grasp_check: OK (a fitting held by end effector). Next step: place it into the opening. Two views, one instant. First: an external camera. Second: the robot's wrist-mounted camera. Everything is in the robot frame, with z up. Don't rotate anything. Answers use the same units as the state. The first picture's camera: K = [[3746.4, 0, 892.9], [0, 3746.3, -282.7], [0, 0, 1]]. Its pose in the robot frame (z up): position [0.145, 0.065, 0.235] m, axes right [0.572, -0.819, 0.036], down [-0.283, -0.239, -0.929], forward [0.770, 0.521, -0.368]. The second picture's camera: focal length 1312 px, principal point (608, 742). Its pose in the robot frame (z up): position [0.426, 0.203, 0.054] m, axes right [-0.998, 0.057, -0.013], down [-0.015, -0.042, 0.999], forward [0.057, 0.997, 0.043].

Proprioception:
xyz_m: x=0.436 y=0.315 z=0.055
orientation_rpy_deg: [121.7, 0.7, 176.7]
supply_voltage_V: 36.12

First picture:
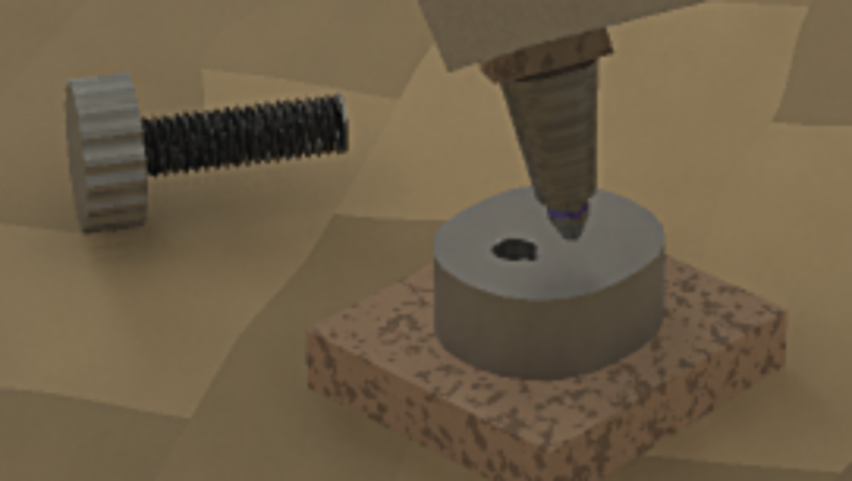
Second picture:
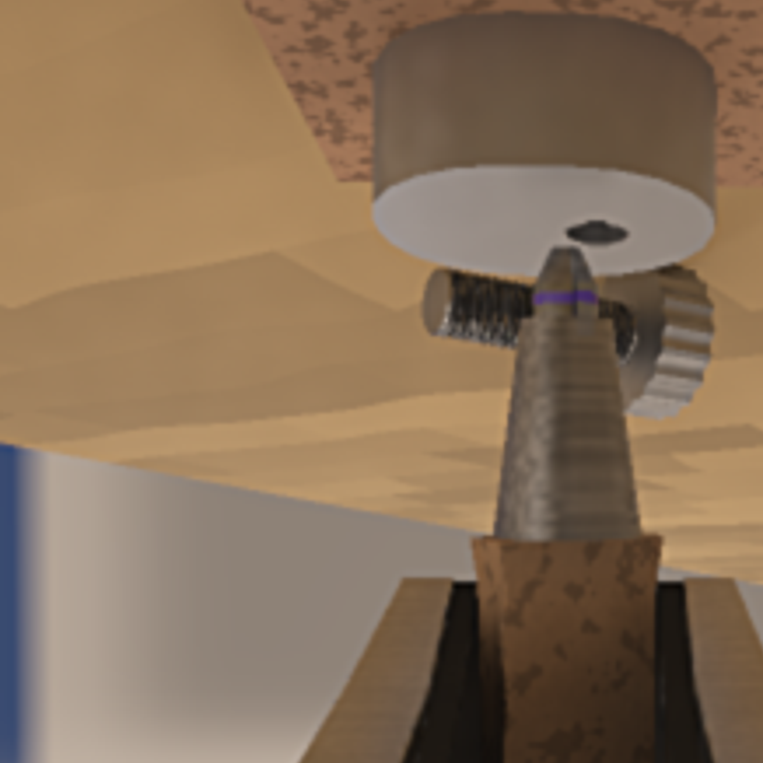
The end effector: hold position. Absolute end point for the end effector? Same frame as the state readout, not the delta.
x=0.436 y=0.315 z=0.055
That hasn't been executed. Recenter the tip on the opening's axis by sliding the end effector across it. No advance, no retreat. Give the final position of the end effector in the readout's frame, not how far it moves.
x=0.434 y=0.322 z=0.055
